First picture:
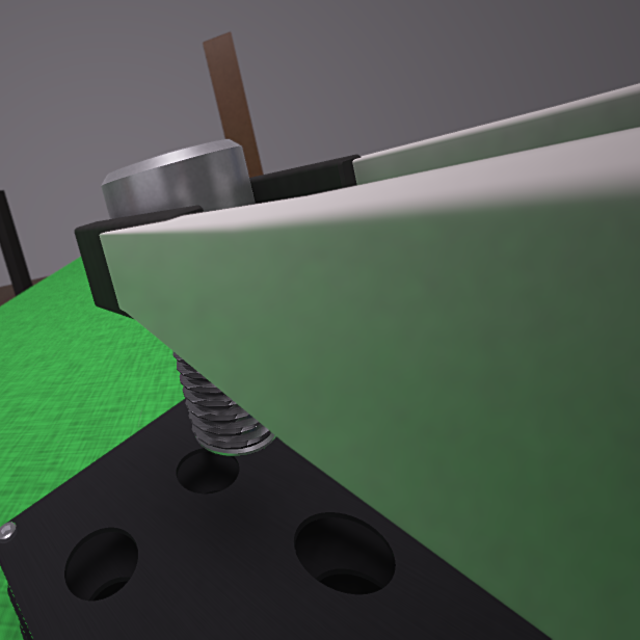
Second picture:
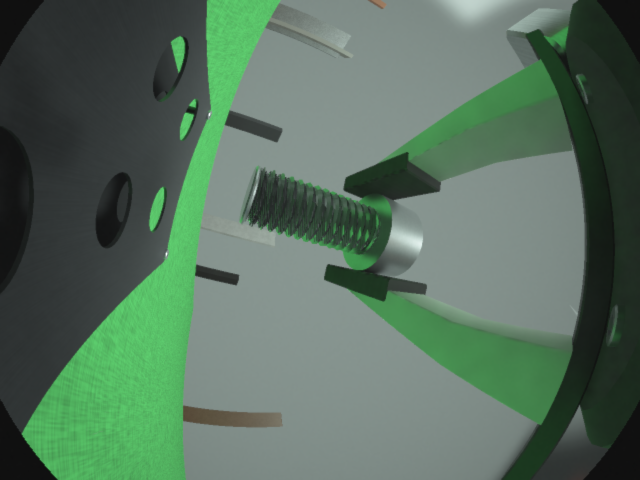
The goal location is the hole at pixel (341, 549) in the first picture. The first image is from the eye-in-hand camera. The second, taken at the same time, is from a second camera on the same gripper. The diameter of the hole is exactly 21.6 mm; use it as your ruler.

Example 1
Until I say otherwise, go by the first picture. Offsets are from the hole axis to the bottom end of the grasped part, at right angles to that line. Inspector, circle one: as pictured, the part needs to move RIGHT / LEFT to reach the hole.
Right

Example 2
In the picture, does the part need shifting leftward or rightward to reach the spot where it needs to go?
It needs shifting rightward.

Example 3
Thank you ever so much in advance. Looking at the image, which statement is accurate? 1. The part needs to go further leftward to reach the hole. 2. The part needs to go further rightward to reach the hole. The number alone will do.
2

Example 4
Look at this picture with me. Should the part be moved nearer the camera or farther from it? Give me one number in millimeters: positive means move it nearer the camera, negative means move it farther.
-5 mm

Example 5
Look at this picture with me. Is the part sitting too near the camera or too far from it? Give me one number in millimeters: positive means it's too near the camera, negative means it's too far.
+5 mm
